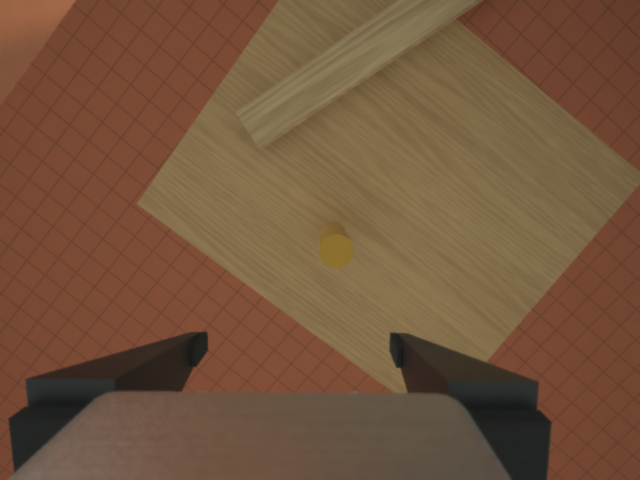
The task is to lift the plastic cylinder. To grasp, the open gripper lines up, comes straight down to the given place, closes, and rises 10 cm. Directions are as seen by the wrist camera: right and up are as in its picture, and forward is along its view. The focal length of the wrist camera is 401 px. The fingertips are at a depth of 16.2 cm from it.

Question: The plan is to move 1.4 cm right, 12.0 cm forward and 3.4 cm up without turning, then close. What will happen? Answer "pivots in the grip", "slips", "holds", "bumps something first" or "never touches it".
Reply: holds

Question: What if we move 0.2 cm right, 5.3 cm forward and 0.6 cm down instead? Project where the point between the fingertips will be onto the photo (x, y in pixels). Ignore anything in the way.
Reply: (307, 328)

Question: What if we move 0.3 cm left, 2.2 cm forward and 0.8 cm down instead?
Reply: (295, 347)
